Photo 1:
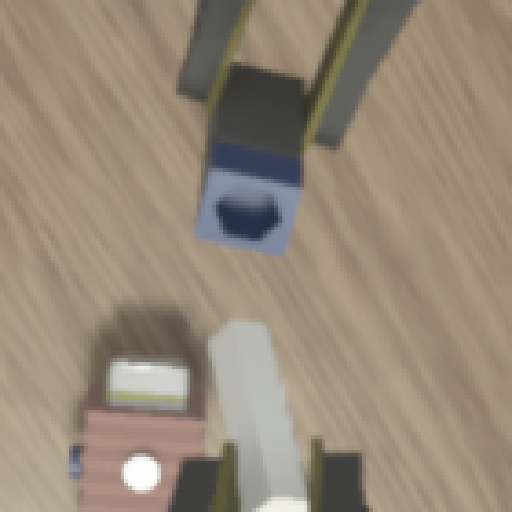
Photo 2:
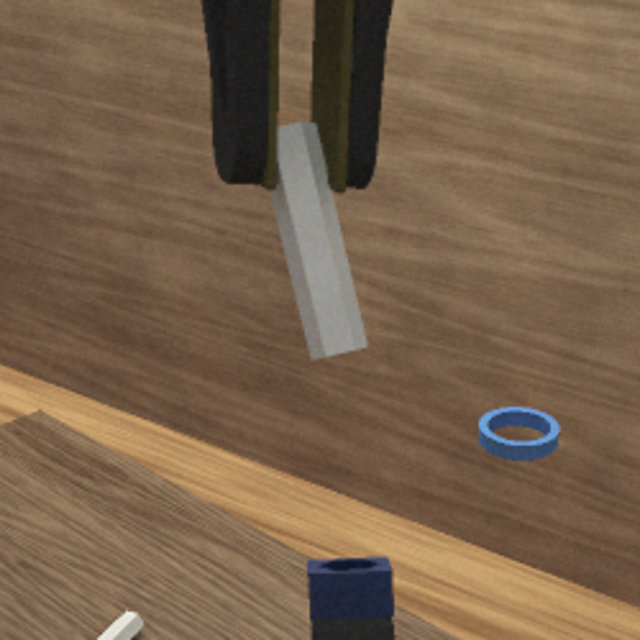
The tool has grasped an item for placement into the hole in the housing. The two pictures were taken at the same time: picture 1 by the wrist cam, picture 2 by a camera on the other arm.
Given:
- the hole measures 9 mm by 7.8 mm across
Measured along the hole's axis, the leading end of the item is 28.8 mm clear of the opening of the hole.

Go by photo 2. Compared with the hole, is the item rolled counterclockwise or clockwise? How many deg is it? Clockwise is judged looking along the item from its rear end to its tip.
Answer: 1° clockwise
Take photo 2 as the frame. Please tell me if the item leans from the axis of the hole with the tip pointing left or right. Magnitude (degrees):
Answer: 12° right
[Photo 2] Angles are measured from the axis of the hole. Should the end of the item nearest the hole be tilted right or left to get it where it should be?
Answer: left
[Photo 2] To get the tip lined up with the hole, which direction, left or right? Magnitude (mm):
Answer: 0 mm
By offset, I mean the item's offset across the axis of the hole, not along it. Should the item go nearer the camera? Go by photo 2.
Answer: No
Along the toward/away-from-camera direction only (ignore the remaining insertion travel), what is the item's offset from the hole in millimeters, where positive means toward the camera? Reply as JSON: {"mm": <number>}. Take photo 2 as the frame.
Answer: {"mm": 2}
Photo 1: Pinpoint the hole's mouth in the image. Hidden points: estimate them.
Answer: [248, 213]
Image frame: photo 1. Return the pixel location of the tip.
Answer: [241, 344]
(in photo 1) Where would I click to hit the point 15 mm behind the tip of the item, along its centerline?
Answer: [262, 437]
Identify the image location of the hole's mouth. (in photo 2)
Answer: [348, 564]
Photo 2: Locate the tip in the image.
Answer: [339, 353]
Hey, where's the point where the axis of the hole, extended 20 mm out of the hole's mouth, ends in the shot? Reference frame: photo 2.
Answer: [342, 421]
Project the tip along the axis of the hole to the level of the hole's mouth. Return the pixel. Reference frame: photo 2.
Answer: [349, 567]
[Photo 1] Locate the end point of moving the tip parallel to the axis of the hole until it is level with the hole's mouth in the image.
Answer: [251, 203]
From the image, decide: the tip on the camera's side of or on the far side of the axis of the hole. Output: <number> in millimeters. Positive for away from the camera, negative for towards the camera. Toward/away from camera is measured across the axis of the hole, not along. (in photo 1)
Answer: -2
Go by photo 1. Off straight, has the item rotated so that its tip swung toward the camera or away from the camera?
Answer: Toward the camera
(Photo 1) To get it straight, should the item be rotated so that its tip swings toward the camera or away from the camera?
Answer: Away from the camera
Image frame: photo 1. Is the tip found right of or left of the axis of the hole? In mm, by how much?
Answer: 0 mm
